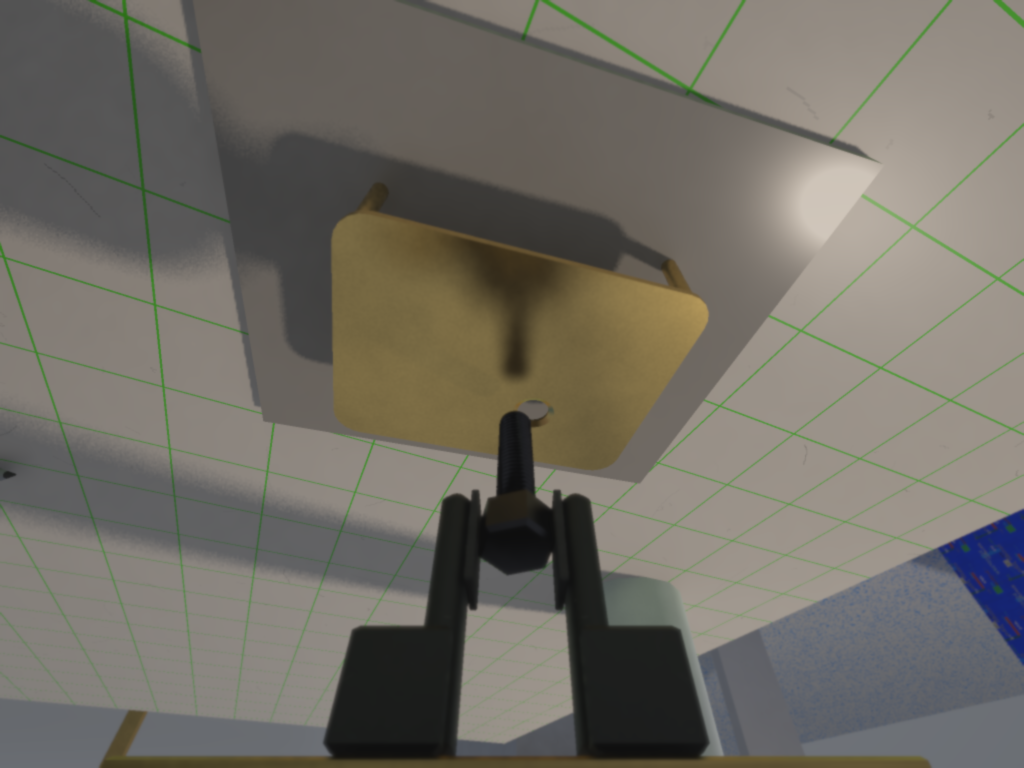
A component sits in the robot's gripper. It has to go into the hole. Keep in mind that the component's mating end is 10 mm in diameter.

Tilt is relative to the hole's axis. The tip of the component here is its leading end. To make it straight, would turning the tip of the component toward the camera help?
Yes
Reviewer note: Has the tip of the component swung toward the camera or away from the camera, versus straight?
The tip has swung 14° away from the camera.
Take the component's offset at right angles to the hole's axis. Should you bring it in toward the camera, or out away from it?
Out away from it
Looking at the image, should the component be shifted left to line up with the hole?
No
